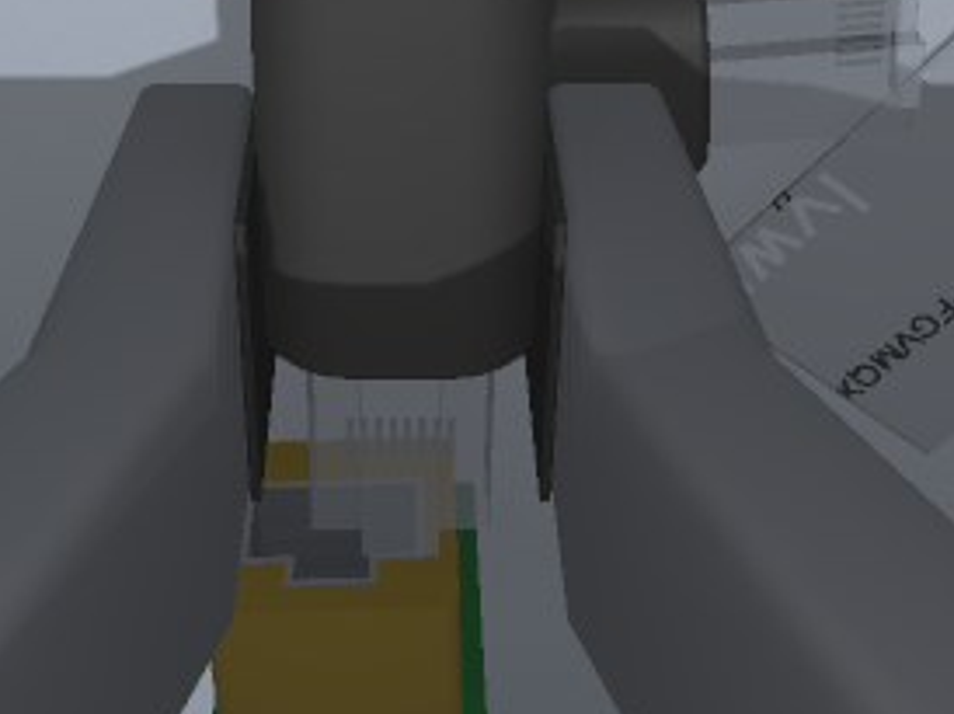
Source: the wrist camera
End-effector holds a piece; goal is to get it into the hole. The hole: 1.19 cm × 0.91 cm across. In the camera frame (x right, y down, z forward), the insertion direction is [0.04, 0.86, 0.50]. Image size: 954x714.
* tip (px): (400,497)
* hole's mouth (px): (334,519)
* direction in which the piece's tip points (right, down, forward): [0.00, 0.86, 0.50]
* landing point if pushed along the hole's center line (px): (404,567)
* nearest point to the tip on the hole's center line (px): (328,450)
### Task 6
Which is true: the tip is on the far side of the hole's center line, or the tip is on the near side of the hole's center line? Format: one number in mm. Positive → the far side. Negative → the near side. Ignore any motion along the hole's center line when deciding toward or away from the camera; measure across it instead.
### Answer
-5.2
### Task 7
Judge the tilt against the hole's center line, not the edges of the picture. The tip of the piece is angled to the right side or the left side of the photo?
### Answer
It is angled to the left side.
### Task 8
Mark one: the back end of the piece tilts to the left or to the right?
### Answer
right
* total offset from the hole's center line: 7.0 mm
